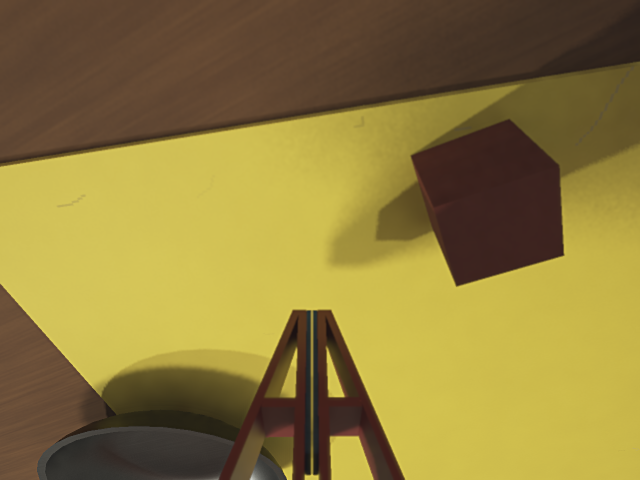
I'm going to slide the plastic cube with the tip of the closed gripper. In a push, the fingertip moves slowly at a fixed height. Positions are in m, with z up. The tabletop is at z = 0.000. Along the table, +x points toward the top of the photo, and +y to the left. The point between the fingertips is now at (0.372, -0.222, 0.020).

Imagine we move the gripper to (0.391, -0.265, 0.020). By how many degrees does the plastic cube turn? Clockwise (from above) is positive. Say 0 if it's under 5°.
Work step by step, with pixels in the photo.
The push goes from (311, 322) to (487, 269).
In the photo, it goes mostly right.
The center of mass is at (482, 202). Projected to the push's height, it's at (495, 222).
The push's line passes below the center of mass.
Pushing right, below the center of mass, turns it counterclockwise.
Answer: -39
